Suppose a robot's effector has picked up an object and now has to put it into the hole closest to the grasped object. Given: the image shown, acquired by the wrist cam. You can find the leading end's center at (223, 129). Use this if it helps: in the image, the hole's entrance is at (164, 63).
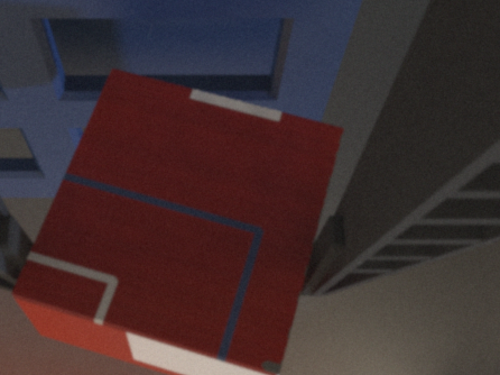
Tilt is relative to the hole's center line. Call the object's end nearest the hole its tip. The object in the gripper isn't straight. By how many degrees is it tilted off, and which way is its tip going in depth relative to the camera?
3.8°, tip away from the camera
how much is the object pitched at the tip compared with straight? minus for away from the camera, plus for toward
-3.8°
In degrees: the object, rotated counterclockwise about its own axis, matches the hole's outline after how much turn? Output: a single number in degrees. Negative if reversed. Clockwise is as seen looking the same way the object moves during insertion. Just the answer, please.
+0.2
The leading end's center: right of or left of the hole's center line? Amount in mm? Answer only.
Right, 12.9 mm
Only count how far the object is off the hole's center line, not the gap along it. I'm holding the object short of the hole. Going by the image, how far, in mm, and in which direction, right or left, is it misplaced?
12.9 mm, right
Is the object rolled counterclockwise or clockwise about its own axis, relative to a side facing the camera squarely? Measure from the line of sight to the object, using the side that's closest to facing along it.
Counterclockwise
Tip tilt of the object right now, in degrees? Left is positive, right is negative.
-17.2°
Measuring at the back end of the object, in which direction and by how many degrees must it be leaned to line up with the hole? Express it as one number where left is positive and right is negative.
-17.2°
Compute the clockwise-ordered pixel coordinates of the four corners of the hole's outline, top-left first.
(39, 24), (285, 23), (271, 96), (63, 97)
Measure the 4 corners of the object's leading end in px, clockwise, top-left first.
(116, 68), (341, 127), (319, 184), (125, 132)
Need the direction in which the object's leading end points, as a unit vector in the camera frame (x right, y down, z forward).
[0.30, -0.88, 0.36]
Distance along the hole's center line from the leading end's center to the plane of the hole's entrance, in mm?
17.0 mm
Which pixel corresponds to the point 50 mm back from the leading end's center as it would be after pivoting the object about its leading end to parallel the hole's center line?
(227, 358)
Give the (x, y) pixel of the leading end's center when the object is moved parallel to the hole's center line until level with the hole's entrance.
(222, 63)
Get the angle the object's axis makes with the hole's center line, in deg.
17.6°
